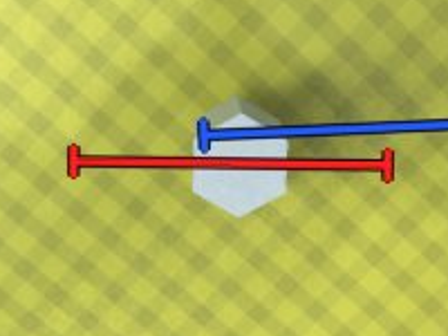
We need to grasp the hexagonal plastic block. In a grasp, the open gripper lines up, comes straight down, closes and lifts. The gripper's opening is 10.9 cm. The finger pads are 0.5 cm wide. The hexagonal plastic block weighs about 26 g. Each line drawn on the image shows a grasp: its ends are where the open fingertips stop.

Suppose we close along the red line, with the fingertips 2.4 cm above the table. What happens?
It's held firmly, and lifts cleanly.
